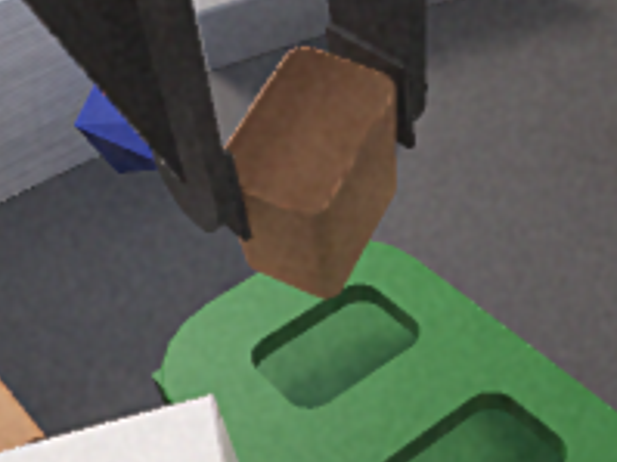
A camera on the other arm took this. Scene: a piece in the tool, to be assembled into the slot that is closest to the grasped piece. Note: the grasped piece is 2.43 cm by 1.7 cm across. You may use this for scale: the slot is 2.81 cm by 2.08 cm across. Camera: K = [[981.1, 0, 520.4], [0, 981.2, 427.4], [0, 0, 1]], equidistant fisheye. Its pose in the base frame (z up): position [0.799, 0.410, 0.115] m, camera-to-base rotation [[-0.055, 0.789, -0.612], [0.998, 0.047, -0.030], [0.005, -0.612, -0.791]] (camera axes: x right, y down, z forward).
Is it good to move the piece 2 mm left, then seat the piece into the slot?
No. Swing the piece's rear end 23° away from the camera, pivoting on its lower end. Roll it 24° clockwise, as seen from its rear end. Then make that move, and guide it straight in.
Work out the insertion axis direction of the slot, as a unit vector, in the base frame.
[0.00, 0.00, -1.00]
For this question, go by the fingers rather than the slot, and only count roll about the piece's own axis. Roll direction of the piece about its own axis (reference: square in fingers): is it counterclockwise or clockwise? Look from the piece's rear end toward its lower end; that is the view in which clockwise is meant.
Counterclockwise
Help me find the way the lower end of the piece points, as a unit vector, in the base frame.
[-0.37, -0.12, -0.92]
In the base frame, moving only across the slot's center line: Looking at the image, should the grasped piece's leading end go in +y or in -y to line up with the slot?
-y
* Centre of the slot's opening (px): [335, 342]
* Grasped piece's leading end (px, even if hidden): [322, 221]
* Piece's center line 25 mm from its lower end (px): [307, 137]
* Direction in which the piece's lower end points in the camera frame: [-0.10, 0.26, 0.96]
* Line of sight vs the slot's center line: 44°
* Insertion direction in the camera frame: [0.00, 0.61, 0.79]
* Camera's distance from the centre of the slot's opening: 17.7 cm
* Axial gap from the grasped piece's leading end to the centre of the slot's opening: 28 mm
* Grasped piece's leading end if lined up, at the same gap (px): [311, 222]
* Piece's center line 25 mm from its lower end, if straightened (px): [299, 89]
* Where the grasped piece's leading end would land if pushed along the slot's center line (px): [344, 341]
